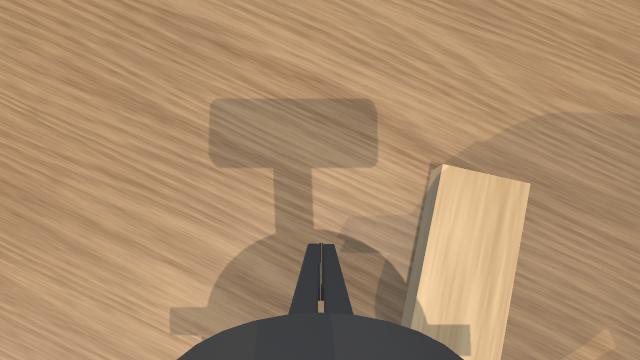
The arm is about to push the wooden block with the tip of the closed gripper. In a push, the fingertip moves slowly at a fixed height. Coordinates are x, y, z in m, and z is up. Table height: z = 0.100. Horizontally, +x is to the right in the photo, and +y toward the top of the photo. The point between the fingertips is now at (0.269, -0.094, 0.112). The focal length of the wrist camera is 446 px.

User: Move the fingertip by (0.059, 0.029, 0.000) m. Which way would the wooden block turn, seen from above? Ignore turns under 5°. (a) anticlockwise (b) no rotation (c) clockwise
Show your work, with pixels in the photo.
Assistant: The push goes from (321, 249) to (474, 171).
In the photo, it goes mostly right.
The center of mass is at (462, 262).
The push's line passes above the center of mass.
Pushing right, above the center of mass, turns it clockwise.
Answer: c

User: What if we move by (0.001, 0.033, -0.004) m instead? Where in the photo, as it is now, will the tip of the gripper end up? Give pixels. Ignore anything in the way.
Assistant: (324, 165)

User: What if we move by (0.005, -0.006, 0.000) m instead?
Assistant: (333, 263)

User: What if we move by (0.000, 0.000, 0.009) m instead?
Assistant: (321, 249)

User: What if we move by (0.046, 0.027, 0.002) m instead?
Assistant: (441, 177)

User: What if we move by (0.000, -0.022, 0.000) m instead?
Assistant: (321, 310)

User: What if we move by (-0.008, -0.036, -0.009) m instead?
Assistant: (300, 342)
